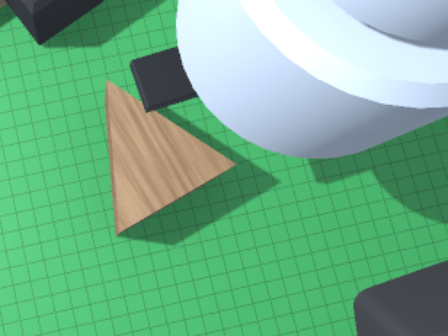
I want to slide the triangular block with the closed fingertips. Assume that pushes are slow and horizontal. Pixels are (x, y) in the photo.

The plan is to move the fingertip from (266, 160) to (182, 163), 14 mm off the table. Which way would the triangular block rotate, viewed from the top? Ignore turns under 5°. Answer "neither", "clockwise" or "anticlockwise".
clockwise
